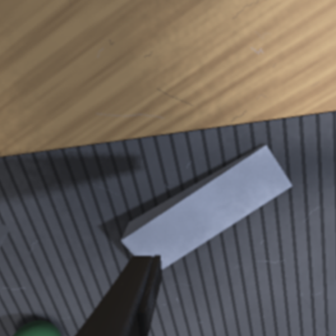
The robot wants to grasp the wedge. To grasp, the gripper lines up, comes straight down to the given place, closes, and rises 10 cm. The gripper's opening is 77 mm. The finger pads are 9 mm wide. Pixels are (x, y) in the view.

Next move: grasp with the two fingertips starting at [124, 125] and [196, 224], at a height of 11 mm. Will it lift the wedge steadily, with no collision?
No
